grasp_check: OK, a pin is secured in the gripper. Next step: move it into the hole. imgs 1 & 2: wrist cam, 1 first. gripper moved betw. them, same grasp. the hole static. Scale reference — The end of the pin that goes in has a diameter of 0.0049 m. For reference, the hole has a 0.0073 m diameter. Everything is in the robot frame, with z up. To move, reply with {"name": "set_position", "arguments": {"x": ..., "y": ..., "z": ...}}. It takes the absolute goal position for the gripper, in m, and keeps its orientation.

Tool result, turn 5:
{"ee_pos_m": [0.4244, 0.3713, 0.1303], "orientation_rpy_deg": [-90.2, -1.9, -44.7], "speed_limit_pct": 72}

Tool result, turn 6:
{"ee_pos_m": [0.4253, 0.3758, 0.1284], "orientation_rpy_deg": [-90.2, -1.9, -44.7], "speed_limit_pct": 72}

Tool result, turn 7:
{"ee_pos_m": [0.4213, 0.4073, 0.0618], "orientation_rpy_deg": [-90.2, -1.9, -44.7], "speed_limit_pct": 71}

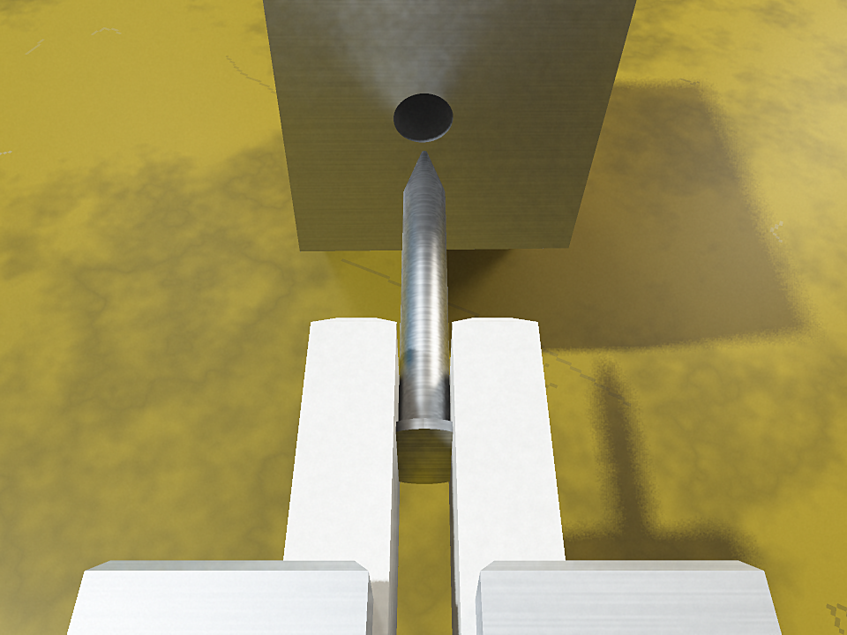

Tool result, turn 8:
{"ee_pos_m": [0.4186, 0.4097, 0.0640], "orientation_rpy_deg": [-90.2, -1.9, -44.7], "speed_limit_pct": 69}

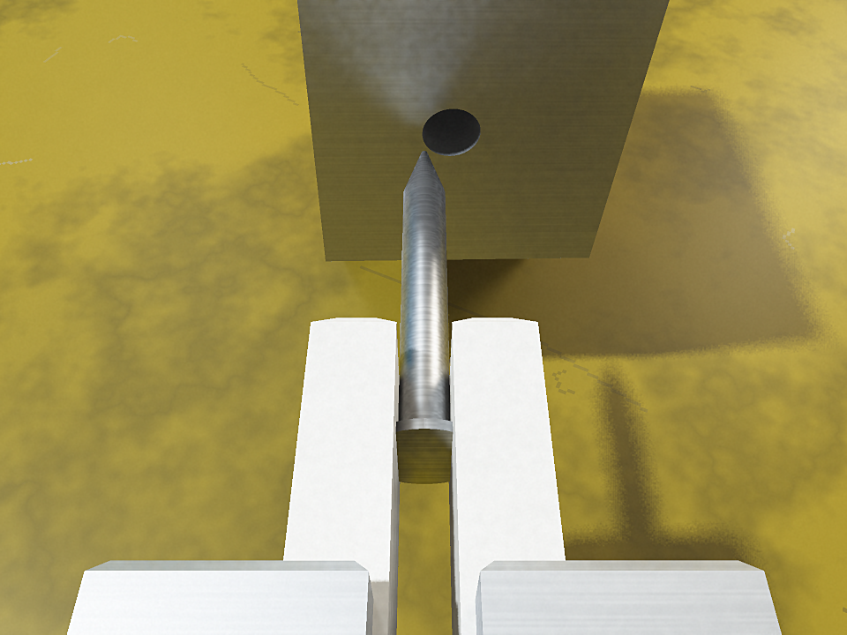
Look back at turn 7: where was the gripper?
[0.4213, 0.4073, 0.0618]
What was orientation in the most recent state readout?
[-90.2, -1.9, -44.7]
